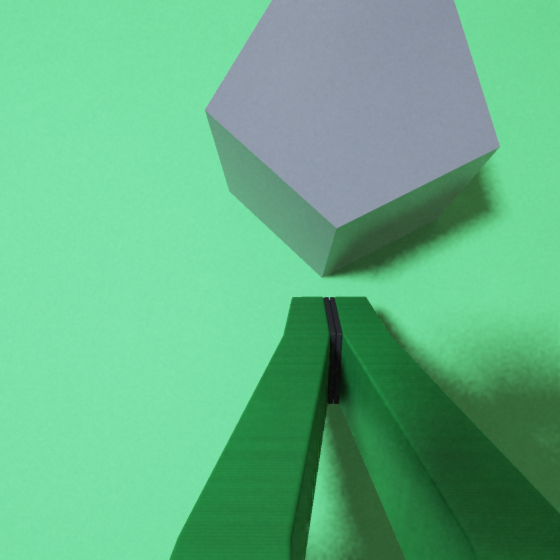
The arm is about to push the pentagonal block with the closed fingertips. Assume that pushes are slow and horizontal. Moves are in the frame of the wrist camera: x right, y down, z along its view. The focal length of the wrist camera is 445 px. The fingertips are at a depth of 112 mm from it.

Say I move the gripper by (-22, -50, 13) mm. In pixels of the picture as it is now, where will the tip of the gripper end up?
(245, 147)

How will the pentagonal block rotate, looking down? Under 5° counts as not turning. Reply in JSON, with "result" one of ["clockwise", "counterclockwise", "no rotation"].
{"result": "clockwise"}

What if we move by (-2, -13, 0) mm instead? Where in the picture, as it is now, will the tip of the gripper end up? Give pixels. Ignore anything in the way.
(319, 278)
